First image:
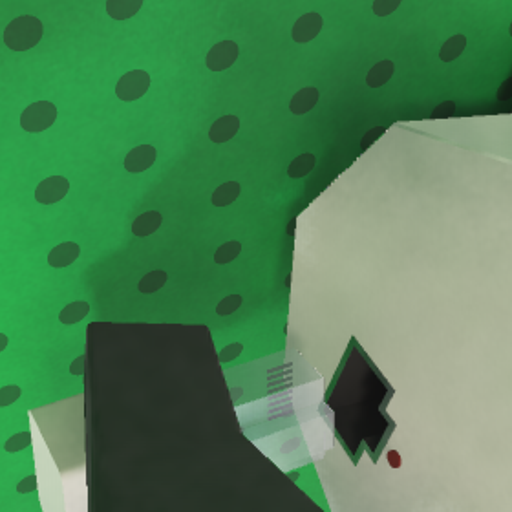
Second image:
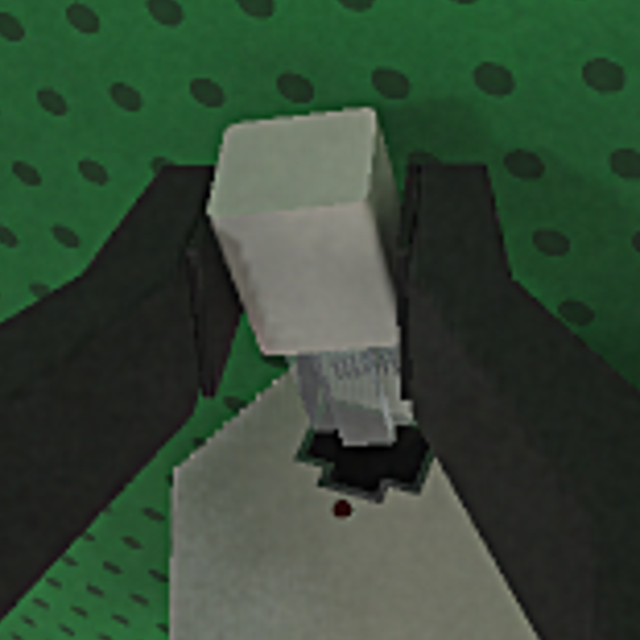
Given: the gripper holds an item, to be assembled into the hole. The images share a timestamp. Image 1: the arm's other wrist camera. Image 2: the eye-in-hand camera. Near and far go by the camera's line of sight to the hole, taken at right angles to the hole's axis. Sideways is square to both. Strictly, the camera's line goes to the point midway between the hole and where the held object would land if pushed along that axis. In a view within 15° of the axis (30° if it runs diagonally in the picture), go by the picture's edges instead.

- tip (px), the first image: [310, 401]
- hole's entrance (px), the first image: [354, 400]
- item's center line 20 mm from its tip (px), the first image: [159, 453]
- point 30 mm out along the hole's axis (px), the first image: [136, 451]
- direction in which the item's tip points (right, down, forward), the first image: [0.93, -0.18, 0.33]
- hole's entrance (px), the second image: [370, 444]
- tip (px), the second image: [372, 403]
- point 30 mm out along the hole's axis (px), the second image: [358, 257]
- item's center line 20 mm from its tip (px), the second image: [327, 267]
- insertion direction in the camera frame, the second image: [-0.04, 0.65, 0.76]
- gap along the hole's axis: 5.9 mm
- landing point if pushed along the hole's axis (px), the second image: [374, 435]
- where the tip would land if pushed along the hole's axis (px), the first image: [349, 392]
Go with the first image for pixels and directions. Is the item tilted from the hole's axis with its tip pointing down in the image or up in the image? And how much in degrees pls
5 degrees up
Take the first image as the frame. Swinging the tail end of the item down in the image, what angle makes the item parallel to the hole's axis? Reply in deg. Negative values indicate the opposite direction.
-5
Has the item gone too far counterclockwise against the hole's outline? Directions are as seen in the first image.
Yes
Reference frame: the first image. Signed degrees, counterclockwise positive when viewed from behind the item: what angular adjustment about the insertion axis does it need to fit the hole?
-17
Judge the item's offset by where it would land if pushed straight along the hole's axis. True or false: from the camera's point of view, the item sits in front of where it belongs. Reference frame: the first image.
False
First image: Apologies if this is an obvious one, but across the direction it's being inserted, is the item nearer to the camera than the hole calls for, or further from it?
further
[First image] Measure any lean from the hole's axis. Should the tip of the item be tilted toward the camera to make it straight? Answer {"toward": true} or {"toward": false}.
{"toward": false}
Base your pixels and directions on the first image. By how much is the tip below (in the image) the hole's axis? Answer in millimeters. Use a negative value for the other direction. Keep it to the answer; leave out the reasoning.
-1.0
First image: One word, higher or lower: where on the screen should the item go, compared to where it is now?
lower
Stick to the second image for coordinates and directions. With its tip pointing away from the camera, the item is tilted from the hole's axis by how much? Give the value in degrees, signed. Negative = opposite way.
-5
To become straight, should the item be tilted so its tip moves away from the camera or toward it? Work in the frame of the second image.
It should be tilted so its tip moves away from the camera.
